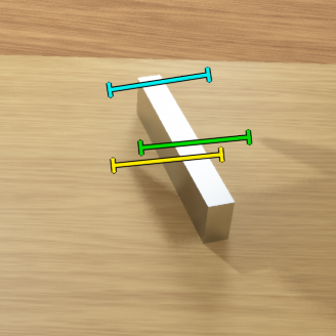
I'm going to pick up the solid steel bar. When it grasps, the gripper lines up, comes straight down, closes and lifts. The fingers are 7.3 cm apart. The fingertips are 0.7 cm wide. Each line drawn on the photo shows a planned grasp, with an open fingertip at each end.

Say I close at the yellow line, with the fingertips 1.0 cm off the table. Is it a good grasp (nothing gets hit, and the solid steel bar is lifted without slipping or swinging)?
Yes.
